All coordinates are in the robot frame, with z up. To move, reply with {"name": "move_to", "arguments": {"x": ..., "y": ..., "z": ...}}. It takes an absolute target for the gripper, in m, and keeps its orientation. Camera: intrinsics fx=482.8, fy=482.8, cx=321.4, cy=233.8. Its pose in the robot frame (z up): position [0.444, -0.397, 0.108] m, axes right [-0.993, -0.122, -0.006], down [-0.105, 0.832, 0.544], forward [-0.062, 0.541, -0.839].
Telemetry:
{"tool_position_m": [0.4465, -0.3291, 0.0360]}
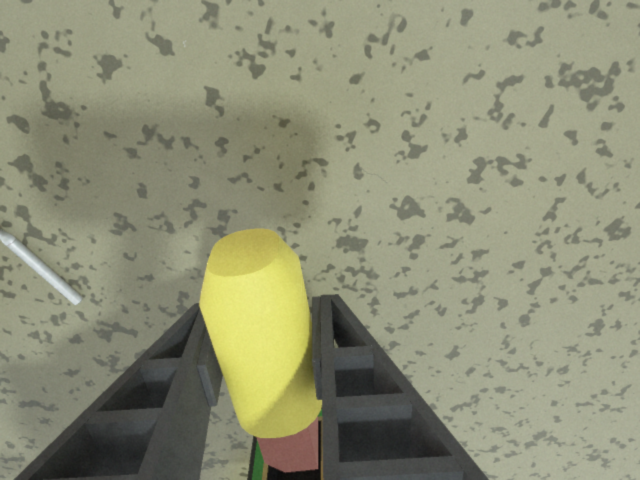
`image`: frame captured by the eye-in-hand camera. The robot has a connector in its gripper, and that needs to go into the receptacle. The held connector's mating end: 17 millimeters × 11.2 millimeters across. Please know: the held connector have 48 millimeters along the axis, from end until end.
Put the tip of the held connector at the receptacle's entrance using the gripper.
{"name": "move_to", "arguments": {"x": 0.4454, "y": -0.3237, "z": 0.0369}}

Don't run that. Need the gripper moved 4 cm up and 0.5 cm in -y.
{"name": "move_to", "arguments": {"x": 0.4465, "y": -0.3341, "z": 0.0760}}
